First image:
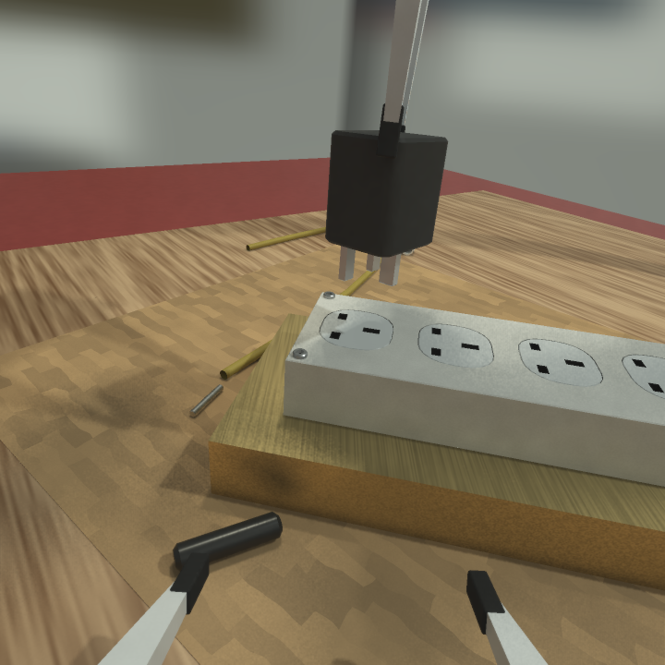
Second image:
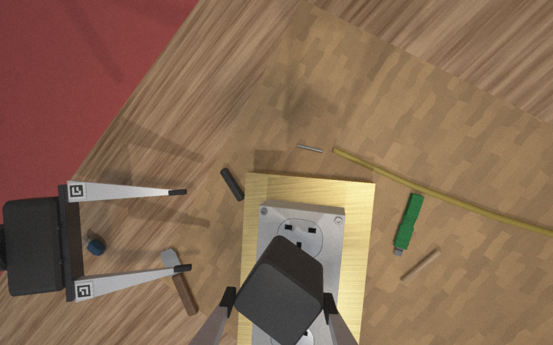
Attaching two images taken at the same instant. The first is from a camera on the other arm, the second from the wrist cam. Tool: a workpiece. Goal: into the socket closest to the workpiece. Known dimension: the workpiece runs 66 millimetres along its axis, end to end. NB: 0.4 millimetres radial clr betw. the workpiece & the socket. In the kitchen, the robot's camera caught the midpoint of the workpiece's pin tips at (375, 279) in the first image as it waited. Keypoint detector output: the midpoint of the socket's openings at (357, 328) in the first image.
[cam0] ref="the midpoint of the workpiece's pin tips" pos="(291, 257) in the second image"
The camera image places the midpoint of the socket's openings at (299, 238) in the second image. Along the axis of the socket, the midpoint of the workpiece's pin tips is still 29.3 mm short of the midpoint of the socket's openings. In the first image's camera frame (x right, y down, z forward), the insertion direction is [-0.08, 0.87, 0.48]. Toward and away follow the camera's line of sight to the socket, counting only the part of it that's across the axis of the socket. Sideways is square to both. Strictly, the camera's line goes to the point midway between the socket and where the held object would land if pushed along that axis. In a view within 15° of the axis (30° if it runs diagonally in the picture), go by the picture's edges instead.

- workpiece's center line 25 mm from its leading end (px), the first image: (380, 228)
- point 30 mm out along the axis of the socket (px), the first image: (363, 274)
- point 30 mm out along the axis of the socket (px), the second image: (294, 251)
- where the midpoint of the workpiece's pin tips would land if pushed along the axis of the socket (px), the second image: (296, 244)
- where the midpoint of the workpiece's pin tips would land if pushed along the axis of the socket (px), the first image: (368, 332)
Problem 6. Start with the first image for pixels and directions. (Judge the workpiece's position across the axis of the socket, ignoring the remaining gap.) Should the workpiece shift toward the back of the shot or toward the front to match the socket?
Toward the back
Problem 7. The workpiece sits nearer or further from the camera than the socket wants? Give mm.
Nearer, 3 mm.
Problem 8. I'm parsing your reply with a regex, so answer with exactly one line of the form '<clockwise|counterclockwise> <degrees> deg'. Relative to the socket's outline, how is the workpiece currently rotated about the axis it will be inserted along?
clockwise 30 deg
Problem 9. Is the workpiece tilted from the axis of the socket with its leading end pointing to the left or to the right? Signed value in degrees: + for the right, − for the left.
+1
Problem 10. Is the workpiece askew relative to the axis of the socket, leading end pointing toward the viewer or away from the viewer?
toward
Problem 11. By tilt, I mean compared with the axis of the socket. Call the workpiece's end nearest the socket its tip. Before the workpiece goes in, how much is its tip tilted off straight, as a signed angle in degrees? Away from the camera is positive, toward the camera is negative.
-3°
